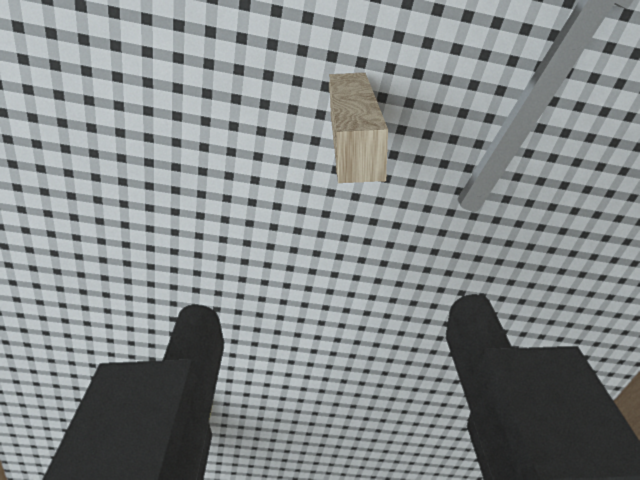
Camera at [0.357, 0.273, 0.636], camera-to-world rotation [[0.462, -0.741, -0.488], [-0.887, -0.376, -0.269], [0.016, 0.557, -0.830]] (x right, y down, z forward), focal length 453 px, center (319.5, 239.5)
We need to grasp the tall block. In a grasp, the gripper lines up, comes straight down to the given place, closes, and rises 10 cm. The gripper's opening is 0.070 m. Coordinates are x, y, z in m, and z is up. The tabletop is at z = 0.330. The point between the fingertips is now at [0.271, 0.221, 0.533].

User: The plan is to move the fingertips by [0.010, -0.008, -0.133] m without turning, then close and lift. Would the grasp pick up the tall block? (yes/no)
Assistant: yes

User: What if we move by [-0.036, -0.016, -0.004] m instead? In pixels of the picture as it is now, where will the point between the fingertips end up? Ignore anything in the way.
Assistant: [326, 391]

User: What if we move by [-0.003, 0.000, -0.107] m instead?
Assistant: [322, 178]

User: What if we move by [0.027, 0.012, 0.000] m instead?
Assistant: [344, 245]

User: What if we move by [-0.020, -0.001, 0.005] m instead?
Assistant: [307, 374]
